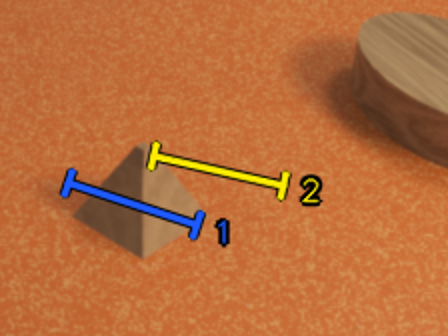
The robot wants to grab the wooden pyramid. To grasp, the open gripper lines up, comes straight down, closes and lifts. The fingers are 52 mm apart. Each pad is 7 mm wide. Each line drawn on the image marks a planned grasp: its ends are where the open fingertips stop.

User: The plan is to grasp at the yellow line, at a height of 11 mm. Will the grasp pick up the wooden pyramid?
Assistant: No
